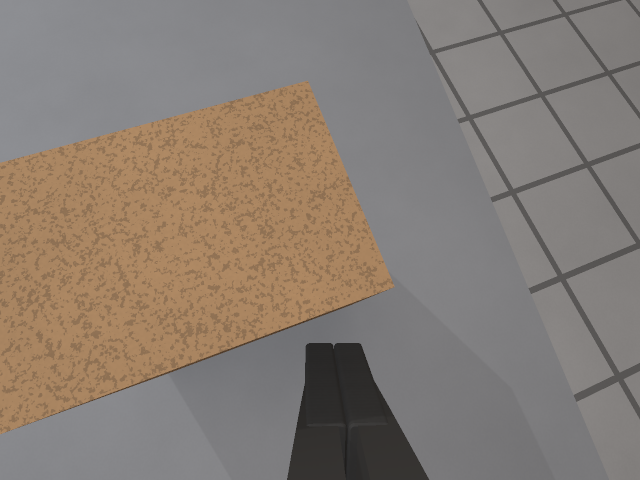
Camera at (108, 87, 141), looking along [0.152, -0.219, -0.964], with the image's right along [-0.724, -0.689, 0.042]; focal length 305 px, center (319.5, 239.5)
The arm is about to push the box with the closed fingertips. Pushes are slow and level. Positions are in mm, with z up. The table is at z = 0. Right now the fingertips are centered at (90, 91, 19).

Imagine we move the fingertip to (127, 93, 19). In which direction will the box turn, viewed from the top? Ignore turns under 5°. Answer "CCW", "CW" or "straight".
straight

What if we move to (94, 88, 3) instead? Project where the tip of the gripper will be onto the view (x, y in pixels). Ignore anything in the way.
(328, 348)

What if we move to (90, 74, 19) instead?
(364, 330)
